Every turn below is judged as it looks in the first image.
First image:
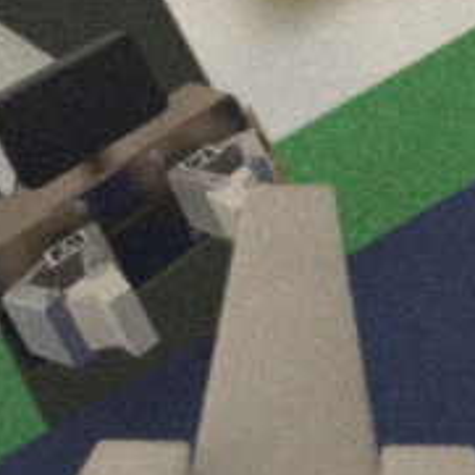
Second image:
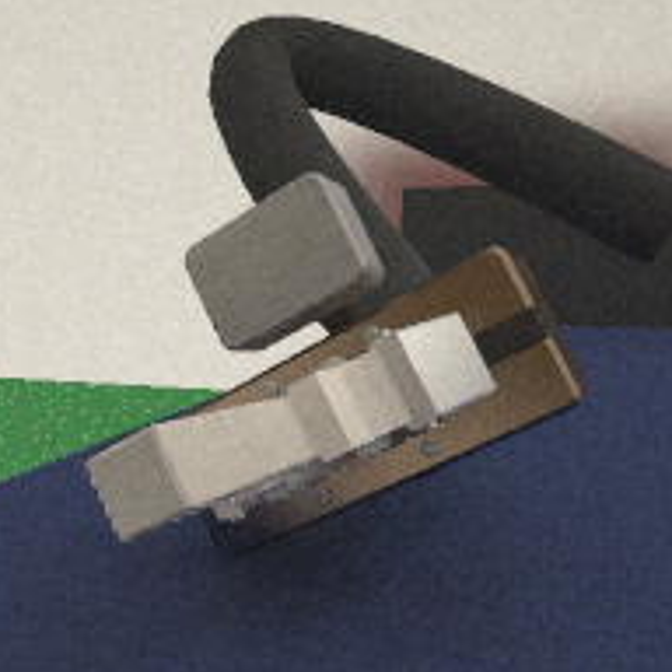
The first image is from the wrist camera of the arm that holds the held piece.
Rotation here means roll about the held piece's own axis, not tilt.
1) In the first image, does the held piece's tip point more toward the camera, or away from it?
Away

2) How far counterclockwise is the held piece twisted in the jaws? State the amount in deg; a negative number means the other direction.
0.0
